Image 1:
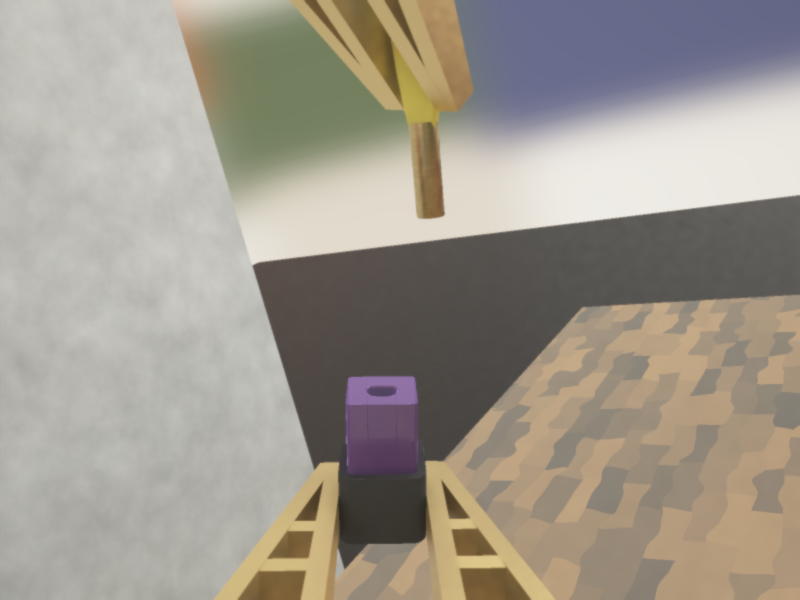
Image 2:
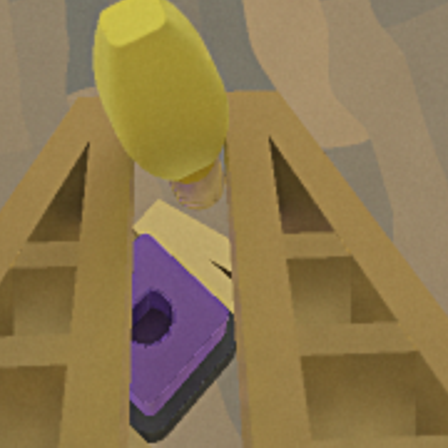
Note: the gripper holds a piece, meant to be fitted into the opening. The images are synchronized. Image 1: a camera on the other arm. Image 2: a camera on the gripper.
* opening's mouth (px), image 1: (381, 389)
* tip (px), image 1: (430, 216)
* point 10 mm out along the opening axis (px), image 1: (381, 331)
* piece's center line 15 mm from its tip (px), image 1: (422, 115)
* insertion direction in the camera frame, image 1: [0.00, 0.96, 0.29]
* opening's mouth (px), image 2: (147, 316)
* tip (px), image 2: (198, 183)
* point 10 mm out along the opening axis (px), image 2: (145, 299)
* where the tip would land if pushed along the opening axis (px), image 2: (194, 245)
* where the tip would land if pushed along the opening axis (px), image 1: (428, 386)
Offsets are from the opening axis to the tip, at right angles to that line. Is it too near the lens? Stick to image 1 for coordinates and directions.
No
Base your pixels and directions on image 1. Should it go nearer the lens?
Yes
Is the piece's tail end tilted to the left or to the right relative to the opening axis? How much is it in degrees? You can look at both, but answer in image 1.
left, 5°
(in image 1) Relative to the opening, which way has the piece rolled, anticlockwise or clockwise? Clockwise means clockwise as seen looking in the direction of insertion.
clockwise
